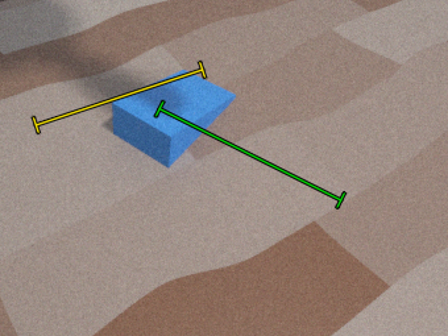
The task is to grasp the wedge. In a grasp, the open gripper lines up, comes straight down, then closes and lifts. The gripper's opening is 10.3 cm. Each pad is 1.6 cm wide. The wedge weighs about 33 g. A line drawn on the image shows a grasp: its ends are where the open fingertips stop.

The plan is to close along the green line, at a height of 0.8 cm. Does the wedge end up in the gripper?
No.
